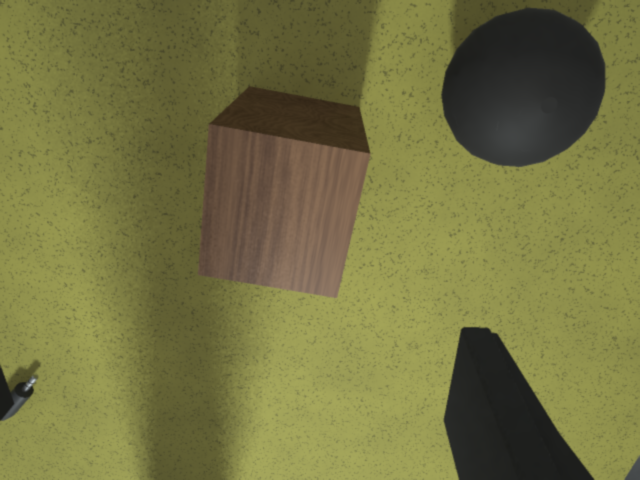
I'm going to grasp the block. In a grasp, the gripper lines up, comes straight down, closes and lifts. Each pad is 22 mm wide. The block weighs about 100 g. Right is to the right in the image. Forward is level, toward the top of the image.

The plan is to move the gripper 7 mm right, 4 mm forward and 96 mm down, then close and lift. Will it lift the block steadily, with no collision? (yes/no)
yes
